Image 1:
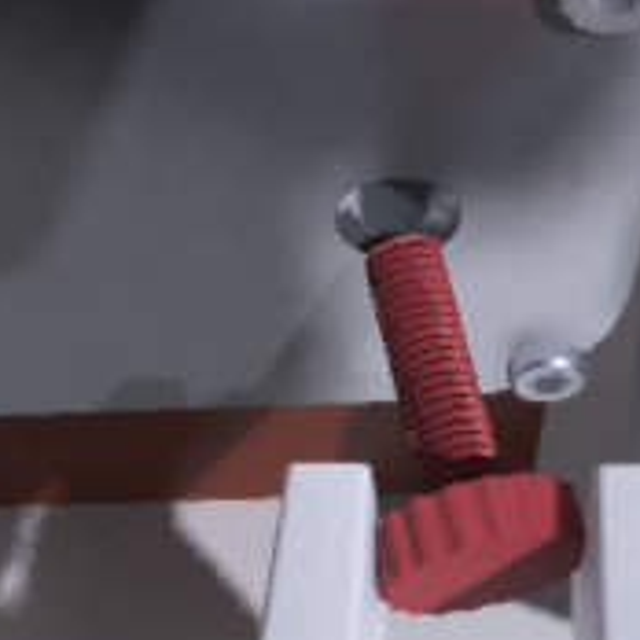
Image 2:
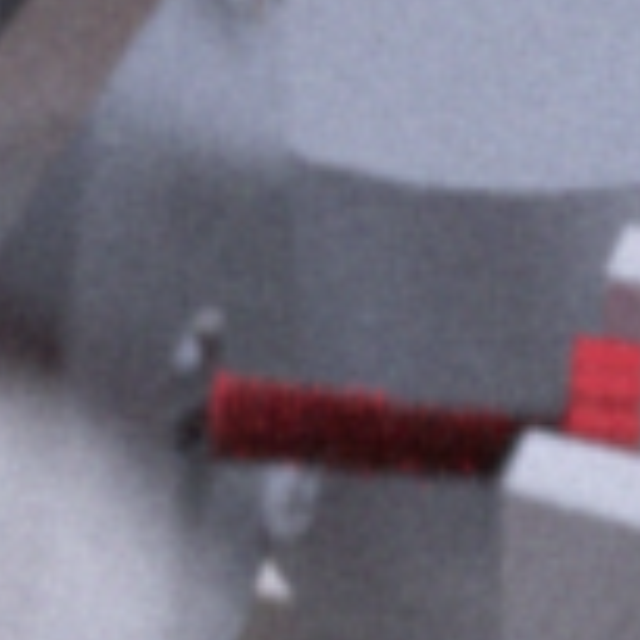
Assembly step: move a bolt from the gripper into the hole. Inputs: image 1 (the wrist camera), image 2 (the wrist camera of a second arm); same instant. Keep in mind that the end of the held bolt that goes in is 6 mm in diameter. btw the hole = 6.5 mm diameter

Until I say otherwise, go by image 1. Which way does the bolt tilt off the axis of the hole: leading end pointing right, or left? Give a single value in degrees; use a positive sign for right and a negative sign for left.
-11.4

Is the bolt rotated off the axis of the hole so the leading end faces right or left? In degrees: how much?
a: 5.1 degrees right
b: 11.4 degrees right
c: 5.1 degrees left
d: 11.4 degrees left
d

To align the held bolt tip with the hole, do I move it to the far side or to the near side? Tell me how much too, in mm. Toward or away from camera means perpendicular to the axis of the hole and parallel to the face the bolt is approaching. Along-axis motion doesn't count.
3.1 mm to the near side

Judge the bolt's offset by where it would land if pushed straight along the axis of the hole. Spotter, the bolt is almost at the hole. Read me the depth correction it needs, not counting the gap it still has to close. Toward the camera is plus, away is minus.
+3.1 mm

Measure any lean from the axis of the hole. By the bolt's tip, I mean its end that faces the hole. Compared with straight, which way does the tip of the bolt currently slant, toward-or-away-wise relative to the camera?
Toward the camera

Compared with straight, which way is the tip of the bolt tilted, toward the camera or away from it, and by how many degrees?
Toward the camera, 3.1°

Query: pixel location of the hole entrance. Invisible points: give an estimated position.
(397, 220)

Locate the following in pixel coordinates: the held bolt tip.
(402, 256)

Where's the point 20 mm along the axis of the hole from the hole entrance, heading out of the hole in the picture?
(404, 467)

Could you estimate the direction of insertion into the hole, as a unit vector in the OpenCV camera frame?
[0.01, -0.92, 0.39]

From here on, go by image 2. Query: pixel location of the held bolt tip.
(215, 419)

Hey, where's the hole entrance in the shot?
(197, 381)

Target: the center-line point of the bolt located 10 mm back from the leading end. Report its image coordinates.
(375, 435)

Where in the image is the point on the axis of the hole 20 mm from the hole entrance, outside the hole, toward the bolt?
(513, 444)

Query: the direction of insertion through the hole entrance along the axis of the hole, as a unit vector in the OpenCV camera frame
[-0.94, -0.21, 0.27]

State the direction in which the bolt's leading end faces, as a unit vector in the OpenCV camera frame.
[-0.99, -0.10, 0.10]

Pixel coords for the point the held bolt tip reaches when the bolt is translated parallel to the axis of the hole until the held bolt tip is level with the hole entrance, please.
(201, 416)

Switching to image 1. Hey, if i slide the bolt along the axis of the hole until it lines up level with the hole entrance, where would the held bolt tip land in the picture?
(401, 246)
